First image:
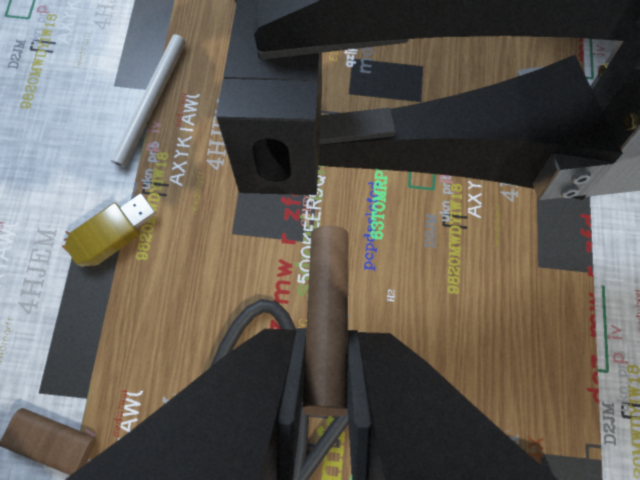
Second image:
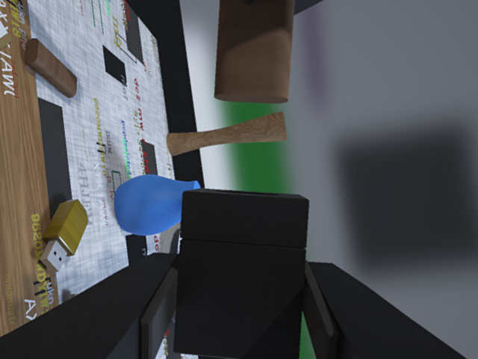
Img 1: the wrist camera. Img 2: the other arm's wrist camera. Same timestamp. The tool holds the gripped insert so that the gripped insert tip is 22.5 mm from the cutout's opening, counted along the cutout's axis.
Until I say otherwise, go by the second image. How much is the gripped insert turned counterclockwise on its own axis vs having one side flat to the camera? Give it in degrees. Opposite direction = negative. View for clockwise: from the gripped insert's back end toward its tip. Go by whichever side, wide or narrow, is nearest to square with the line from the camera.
-3.1
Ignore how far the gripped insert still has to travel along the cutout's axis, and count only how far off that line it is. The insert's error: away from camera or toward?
Toward the camera.
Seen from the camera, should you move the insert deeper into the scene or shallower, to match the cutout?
Deeper
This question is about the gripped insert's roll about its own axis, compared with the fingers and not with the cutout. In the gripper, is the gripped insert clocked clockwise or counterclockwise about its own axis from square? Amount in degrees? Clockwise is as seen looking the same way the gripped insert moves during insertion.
0.0°
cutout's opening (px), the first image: (272, 161)
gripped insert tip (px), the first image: (329, 243)
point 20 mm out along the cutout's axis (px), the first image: (265, 232)
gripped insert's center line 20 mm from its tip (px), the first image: (327, 329)
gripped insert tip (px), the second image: (250, 99)
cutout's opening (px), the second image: (247, 192)
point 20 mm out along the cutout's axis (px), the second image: (252, 120)
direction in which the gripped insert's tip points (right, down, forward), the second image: [-0.06, 1.00, 0.02]
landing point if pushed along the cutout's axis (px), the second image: (244, 195)
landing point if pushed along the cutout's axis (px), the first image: (332, 162)
